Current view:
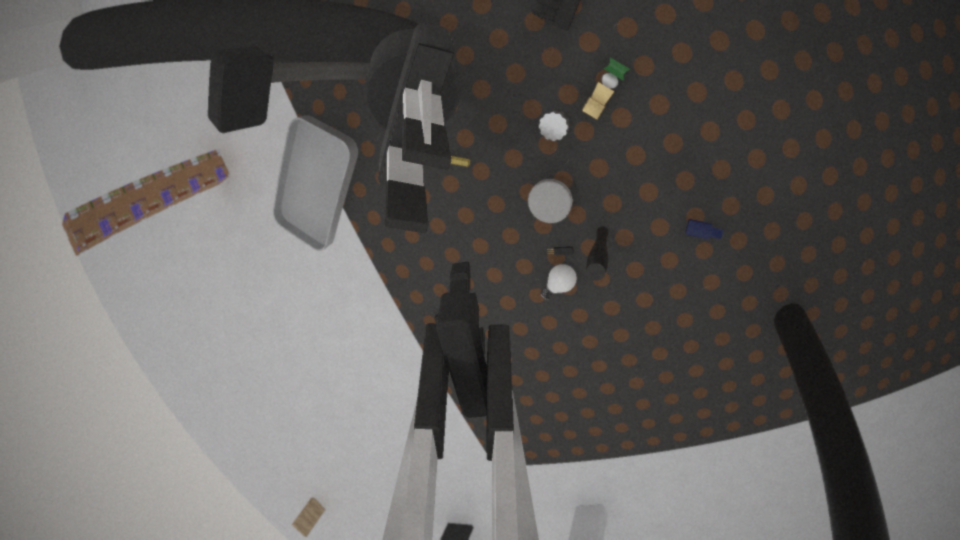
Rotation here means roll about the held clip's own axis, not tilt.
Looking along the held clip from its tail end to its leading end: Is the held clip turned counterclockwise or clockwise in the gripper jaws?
Counterclockwise
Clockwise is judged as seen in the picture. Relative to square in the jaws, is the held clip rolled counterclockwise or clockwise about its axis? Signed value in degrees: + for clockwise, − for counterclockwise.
-11
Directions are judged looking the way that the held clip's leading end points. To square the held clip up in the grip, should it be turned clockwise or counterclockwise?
Clockwise
